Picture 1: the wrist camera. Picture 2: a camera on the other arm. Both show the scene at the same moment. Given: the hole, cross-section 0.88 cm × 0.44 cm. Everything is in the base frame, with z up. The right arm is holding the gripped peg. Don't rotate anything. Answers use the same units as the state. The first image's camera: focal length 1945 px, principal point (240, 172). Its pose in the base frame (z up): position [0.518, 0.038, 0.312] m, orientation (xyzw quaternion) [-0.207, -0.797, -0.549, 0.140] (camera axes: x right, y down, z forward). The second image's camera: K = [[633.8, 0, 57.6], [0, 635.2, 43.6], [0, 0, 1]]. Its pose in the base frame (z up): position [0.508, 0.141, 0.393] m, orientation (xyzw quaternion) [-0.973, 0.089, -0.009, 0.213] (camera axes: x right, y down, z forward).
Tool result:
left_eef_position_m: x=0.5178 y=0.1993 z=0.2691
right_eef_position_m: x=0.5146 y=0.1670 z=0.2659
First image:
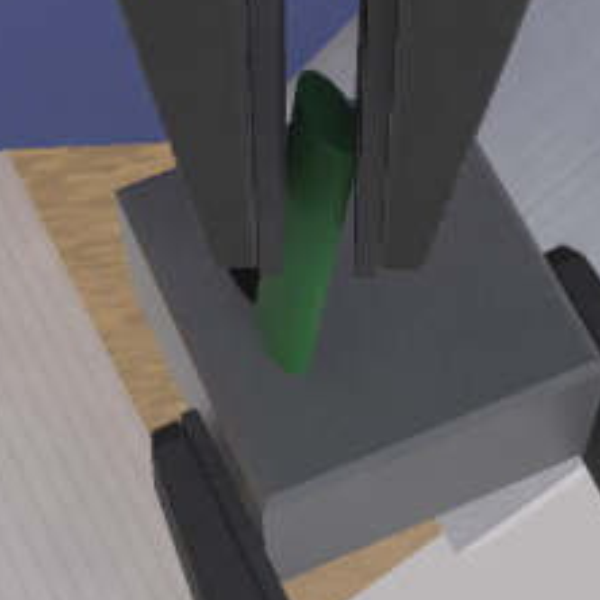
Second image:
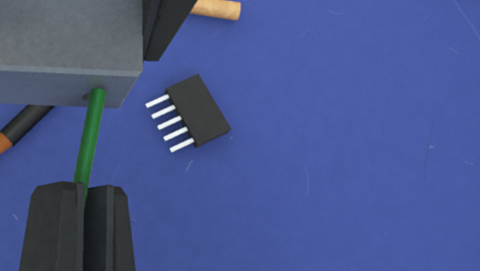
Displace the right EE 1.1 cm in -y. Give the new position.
x=0.5146 y=0.1560 z=0.2659
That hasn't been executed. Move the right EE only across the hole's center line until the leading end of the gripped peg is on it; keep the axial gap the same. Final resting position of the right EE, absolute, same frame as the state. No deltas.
x=0.5137 y=0.1681 z=0.2589
